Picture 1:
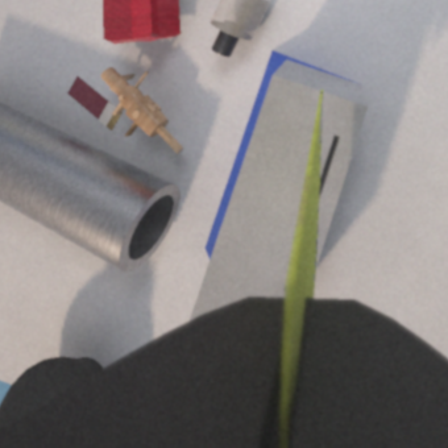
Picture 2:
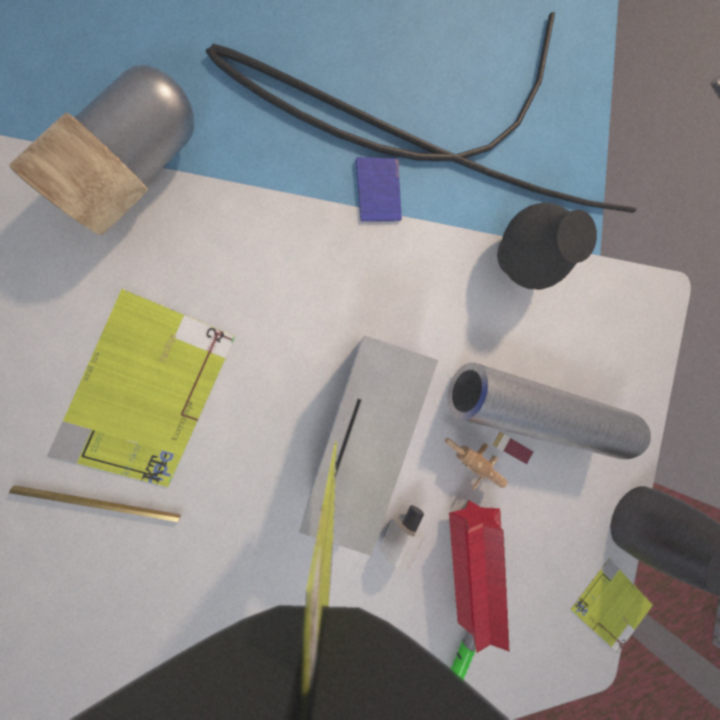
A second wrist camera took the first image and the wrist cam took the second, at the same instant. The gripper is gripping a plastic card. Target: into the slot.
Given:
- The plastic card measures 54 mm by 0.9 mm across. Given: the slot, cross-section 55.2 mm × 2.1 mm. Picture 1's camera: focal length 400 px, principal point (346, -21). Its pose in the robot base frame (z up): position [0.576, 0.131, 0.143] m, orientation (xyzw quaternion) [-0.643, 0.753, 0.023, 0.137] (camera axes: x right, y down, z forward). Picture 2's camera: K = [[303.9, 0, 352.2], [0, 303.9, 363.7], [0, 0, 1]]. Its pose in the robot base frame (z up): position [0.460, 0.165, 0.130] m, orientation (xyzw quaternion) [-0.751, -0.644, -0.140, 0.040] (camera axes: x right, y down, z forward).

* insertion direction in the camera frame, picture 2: [-0.01, -0.04, 1.00]
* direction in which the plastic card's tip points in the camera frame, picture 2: [-0.01, 0.00, 1.00]
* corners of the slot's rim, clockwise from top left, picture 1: (334, 135), (339, 137), (289, 291), (284, 289)

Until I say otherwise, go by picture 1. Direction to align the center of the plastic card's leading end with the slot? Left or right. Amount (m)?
left, 0.0006 m
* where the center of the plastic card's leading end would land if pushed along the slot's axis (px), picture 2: (334, 493)
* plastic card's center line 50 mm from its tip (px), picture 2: (323, 591)
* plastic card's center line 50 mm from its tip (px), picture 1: (306, 288)

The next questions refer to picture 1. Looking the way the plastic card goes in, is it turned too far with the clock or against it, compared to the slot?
Against it

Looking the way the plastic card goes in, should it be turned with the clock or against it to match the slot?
With it
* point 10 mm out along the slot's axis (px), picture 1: (310, 228)
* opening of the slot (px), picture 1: (312, 212)
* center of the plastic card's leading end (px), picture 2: (333, 504)
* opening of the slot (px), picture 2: (340, 455)
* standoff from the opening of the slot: 0.0102 m
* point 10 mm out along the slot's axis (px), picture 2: (340, 463)

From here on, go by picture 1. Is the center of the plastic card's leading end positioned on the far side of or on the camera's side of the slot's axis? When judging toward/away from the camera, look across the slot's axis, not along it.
camera's side

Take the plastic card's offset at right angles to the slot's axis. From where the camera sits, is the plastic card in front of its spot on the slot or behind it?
in front
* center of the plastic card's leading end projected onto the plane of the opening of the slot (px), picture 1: (320, 160)
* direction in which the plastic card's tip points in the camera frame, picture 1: [-0.02, 0.02, 1.00]

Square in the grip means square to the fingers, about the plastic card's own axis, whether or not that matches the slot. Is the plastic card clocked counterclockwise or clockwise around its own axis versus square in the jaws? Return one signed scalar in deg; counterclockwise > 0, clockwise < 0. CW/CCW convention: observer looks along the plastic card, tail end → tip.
0.0
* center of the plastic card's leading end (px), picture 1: (318, 172)

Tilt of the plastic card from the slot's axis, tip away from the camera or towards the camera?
towards
